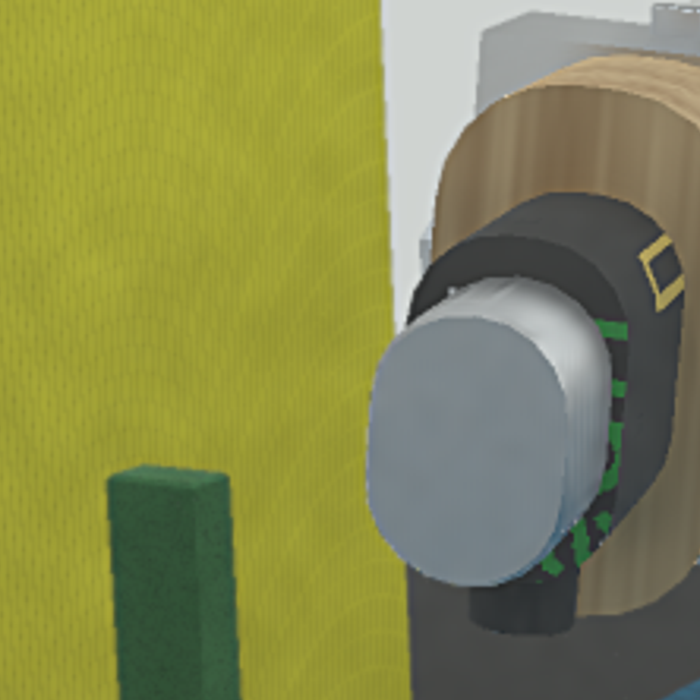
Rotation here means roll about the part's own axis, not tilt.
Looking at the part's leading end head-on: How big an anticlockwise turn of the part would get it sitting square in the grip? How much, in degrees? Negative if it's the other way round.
7

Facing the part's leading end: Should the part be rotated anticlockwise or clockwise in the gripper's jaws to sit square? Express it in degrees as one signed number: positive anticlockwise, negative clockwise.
7

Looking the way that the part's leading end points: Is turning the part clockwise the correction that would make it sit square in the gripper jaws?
Yes

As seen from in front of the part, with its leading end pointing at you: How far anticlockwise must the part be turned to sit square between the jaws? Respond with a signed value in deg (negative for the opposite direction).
7

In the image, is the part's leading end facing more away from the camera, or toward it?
Toward
